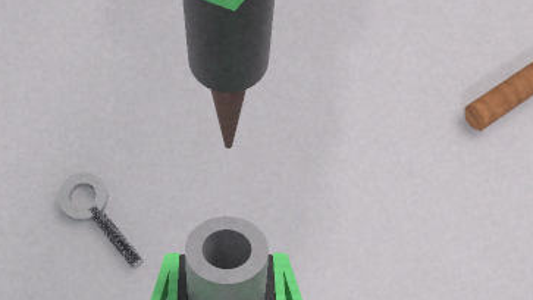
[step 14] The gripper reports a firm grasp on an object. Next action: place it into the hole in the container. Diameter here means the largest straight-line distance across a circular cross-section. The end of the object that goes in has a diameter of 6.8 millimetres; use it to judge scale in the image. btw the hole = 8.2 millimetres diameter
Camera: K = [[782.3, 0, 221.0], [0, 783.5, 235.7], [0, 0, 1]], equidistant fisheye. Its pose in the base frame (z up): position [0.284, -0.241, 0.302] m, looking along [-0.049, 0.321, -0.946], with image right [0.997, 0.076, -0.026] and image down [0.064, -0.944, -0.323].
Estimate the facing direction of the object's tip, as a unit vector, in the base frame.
[-0.02, 0.04, -1.00]

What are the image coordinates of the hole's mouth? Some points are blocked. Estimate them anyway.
[226, 249]

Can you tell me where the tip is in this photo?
[228, 145]

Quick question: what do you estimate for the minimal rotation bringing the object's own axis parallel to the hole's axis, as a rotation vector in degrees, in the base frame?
[-21, -1, 0]

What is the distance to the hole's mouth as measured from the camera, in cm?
13.0 cm

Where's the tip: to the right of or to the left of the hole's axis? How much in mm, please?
0.1 mm right

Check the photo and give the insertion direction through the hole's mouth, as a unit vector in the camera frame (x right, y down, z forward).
[0.00, 0.61, 0.79]

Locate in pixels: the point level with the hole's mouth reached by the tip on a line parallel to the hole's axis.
[228, 171]

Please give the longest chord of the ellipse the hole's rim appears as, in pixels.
49

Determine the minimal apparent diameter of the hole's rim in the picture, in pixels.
40

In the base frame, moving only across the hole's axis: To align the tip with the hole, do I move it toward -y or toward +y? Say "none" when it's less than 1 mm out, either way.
-y

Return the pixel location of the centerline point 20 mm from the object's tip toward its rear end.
[228, 92]

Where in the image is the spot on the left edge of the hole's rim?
[202, 248]

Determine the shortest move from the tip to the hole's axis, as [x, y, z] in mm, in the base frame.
[1.1, -16.3, 5.6]

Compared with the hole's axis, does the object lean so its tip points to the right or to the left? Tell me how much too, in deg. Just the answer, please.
0 degrees

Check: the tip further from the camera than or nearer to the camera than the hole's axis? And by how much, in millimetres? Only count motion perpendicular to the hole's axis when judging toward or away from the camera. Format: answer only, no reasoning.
17.3 mm further

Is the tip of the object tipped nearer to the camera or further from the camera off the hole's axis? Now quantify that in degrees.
21 degrees further

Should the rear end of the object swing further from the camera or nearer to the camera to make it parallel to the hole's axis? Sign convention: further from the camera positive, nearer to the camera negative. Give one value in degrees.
21

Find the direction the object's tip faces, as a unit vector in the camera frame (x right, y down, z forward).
[0.01, 0.29, 0.96]
